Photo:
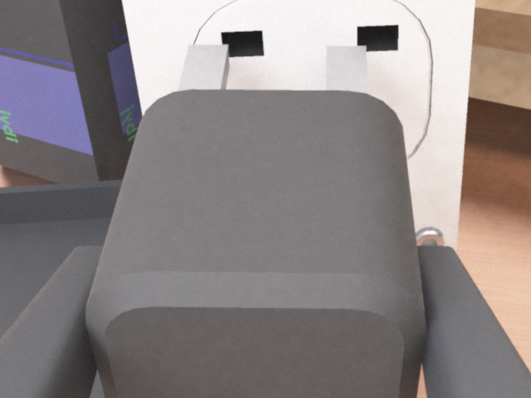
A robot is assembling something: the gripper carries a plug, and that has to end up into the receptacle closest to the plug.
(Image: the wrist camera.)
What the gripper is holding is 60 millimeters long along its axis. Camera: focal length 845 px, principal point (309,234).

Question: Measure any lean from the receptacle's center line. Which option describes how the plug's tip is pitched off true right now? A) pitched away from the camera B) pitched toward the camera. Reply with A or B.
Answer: B

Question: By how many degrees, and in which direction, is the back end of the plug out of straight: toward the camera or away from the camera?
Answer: 6°, away from the camera

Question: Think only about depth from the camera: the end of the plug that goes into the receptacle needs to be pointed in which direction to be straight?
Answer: Away from the camera

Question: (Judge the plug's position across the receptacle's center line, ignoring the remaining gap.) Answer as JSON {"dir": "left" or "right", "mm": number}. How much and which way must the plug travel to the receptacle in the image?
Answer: {"dir": "right", "mm": 6}

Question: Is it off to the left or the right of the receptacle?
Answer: left

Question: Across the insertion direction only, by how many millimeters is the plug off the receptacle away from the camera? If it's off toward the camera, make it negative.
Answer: +1 mm

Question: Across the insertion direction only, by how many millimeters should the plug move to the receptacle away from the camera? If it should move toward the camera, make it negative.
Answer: -1 mm

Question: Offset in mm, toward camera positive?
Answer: -1 mm

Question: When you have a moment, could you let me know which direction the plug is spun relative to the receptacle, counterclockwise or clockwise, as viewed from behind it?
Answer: Clockwise
